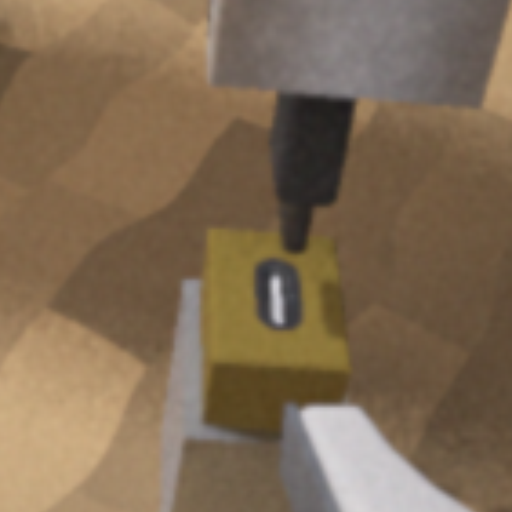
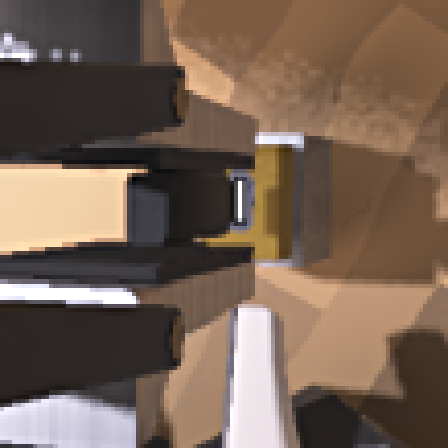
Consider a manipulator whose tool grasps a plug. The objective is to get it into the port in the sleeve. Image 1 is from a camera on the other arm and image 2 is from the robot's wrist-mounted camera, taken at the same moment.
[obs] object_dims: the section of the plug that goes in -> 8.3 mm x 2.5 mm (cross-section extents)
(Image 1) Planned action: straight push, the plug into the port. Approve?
Yes. It's lined up and straight, so guide it straight in.
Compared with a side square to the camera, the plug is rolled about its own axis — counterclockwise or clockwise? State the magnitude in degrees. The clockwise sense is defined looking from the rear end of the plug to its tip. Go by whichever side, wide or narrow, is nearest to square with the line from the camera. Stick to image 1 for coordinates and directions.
Counterclockwise, 11°
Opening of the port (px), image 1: (278, 294)
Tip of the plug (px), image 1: (291, 228)
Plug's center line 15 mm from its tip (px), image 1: (314, 105)
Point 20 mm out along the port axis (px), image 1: (308, 140)
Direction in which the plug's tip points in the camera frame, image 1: [0.01, 0.70, 0.71]
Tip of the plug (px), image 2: (225, 202)
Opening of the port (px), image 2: (239, 201)
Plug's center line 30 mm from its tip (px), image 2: (166, 206)
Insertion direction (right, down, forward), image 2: [0.31, 0.00, 0.95]
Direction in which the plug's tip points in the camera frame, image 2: [0.31, 0.00, 0.95]
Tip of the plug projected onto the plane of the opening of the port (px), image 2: (239, 201)
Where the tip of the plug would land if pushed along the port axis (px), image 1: (278, 294)
